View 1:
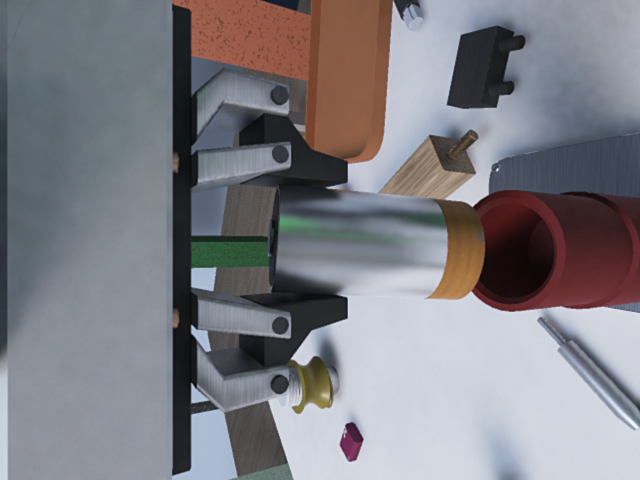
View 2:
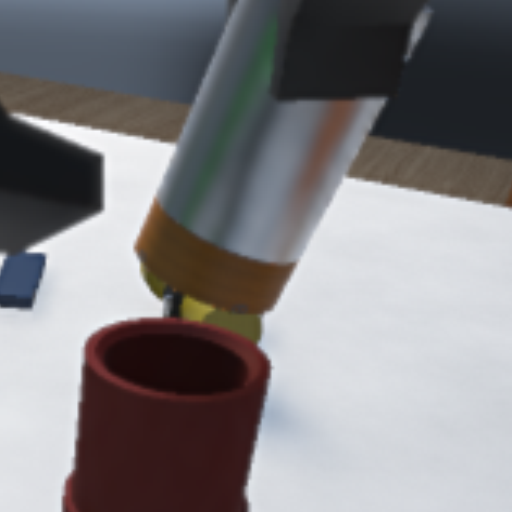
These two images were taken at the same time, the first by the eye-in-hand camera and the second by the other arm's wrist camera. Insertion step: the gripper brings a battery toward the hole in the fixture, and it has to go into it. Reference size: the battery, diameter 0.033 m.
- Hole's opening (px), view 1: (503, 250)
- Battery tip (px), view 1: (455, 250)
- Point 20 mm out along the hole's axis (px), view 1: (462, 250)
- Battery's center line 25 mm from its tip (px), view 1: (384, 245)
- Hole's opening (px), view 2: (177, 356)
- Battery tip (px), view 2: (204, 274)
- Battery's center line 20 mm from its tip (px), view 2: (246, 187)
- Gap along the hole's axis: 19 mm
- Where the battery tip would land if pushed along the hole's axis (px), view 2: (191, 356)
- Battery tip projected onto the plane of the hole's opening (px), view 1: (495, 250)
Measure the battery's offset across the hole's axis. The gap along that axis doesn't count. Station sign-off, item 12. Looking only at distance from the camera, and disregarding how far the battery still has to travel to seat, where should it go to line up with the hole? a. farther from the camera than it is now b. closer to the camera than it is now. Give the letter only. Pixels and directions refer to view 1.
b
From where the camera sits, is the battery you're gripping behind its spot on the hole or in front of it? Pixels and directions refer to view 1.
Behind
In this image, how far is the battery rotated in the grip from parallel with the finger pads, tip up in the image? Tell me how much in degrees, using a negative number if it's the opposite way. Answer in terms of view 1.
-3.9
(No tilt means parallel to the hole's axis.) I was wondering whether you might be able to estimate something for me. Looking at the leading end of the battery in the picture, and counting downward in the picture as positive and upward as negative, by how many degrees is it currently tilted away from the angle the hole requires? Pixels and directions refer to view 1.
+4.0°
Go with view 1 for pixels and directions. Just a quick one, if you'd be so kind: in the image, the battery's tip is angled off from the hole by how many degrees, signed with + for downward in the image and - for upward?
+4.0°
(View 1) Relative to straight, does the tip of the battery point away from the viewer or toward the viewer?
toward
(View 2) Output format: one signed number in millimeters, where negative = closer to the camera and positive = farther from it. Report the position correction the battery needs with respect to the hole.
-1
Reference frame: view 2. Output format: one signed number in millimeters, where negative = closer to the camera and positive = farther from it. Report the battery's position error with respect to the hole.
1
